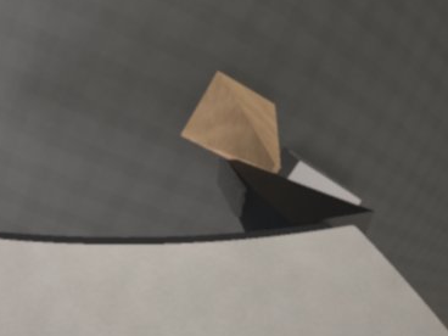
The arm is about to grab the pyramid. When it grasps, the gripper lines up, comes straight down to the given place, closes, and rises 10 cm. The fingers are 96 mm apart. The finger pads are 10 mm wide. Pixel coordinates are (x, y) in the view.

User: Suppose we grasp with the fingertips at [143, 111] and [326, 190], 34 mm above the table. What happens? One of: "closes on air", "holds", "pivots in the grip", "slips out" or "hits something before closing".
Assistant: holds
